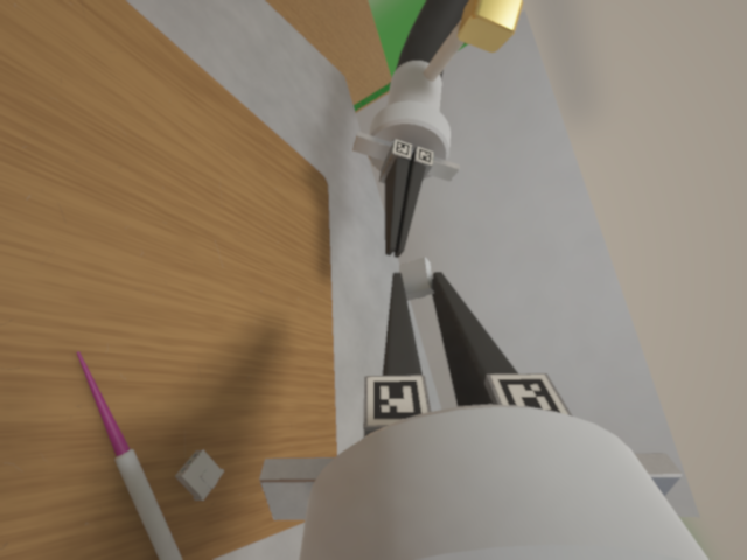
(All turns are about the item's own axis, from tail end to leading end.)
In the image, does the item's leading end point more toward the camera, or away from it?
away
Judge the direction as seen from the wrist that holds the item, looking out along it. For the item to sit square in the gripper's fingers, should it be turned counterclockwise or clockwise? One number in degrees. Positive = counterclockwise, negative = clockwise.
-31.2
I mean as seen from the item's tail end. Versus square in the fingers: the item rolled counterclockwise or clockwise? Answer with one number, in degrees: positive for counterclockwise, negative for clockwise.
31.2
